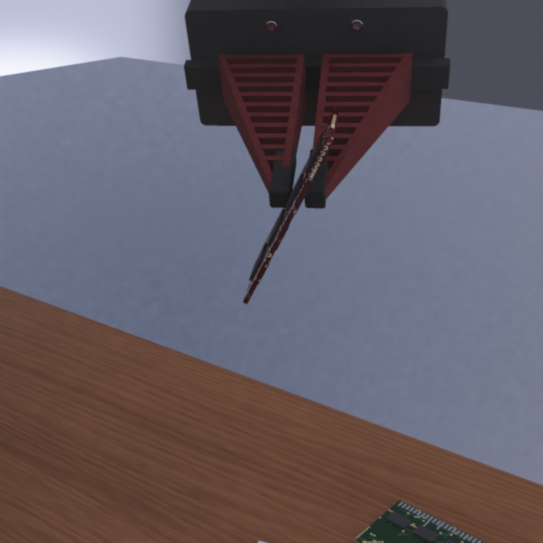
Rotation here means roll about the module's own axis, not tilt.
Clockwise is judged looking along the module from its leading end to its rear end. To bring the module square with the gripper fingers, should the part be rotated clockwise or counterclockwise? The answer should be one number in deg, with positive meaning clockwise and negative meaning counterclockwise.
-27

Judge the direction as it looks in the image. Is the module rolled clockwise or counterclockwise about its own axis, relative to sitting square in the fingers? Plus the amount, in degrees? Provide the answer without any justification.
clockwise, 27°

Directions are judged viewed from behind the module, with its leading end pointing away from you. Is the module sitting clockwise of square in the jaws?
no

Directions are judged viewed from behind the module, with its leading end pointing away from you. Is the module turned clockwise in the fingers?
no
